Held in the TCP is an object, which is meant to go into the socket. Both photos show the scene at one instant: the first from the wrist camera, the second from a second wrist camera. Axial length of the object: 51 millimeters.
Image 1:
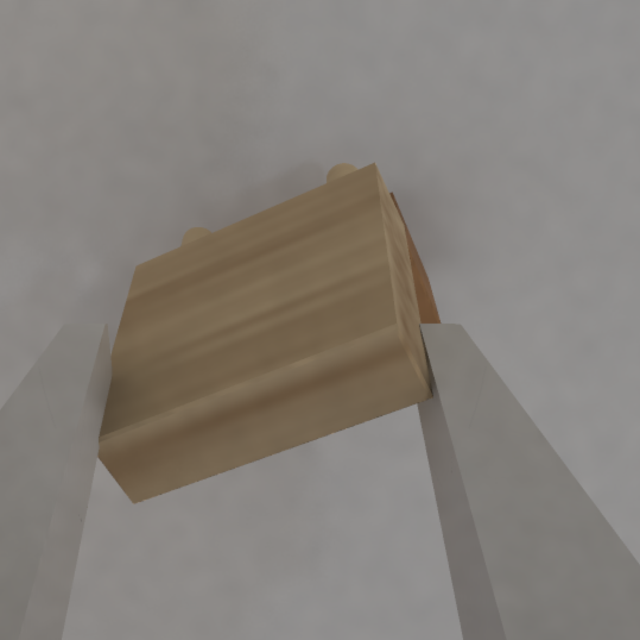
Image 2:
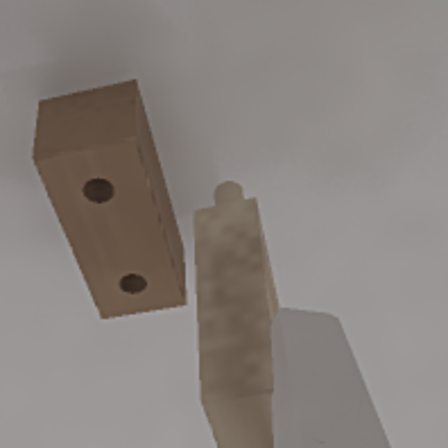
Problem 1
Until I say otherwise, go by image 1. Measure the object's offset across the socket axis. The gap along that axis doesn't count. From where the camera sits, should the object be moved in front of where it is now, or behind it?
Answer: behind
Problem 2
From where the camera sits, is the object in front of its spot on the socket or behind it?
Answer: in front
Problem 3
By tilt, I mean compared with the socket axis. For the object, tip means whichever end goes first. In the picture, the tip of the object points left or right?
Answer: right
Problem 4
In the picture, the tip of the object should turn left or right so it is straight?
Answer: left
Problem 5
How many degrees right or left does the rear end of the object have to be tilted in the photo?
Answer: 2° right.
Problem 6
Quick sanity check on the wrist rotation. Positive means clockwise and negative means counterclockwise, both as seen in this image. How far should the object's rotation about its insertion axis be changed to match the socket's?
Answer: 2°
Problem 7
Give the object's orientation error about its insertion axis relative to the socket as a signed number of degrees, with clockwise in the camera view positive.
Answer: -2°
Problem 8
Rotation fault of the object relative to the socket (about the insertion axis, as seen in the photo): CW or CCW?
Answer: CCW
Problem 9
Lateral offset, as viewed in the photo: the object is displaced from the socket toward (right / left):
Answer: Left
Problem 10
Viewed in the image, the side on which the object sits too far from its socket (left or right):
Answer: Left
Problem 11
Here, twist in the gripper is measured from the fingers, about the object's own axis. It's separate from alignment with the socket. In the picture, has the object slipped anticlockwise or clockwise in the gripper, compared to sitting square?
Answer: anticlockwise
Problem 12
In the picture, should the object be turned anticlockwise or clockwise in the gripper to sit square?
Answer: clockwise
